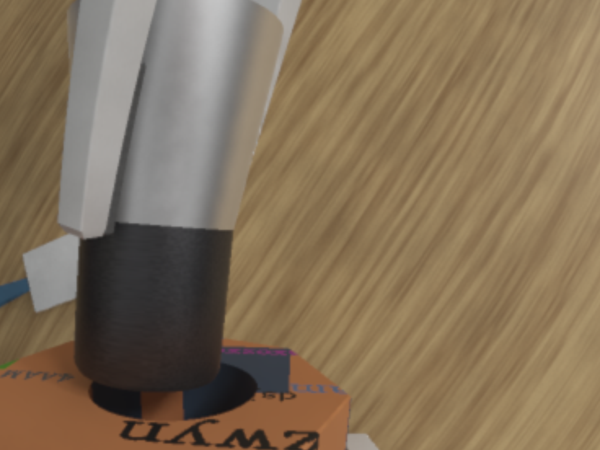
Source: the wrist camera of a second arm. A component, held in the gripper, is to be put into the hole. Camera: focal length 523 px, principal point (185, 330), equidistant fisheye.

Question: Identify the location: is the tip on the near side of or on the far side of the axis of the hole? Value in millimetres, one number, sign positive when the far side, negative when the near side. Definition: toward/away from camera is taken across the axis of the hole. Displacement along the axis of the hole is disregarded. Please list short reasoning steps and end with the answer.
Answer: Tip at (146, 368), hole at (172, 385)
Gap along the axis ≈ 2.9 mm
Pushed straight in, it lands at (146, 380)
Its miss has a component of 5.6 px to the far side
Scale that way ≈ 1.65 px/mm
Offset = 5.6 / 1.65 = 3.4 mm
=> 3.4
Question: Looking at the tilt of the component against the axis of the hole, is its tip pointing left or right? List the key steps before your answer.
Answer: Tip at (146, 368)
50 mm back along its center line: (164, 134)
If it were straight, that would be at (137, 133)
The difference has a component of 27.3 px right
At about 4.9 px/mm, that's 27.3 / 4.9 = 5.6 mm
Its rear end leans asin(5.6 / 50) = 6° that way, so its tip points left
=> left
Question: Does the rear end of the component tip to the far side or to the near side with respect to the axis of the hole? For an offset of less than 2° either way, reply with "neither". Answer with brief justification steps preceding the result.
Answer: If it were straight, the component would be seen about 71° from end-on
It's seen about 72° from end-on
Its rear end leans 72 - 71 = 1° to the far side, so its tip points to the near side
=> neither
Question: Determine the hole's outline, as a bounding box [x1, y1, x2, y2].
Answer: [88, 358, 257, 421]
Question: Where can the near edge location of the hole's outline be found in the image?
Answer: (176, 421)
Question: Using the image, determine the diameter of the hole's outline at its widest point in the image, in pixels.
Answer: 169
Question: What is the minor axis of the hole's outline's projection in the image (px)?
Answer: 62
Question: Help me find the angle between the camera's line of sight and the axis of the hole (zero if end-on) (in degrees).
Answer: 69
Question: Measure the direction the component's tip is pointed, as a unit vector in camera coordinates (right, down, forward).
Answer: [-0.09, 0.97, 0.23]
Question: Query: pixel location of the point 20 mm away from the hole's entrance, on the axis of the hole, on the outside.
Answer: (169, 293)
